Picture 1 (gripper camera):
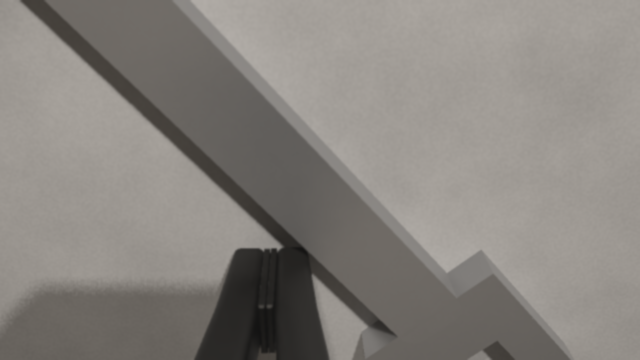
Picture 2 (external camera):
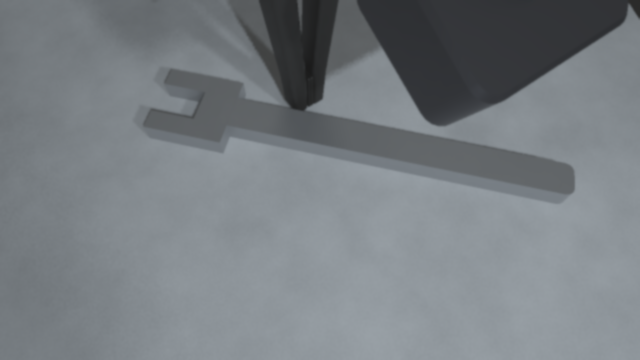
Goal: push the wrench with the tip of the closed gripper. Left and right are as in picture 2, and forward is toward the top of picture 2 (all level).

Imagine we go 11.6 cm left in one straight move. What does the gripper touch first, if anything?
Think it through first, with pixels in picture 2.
Path of the gripper's tip: [304, 98] to [107, 97]
Height above the table: 0.5 cm to 0.5 cm
After 1.0 cm, a finger hits the wrench at [277, 106].
Answer: The wrench
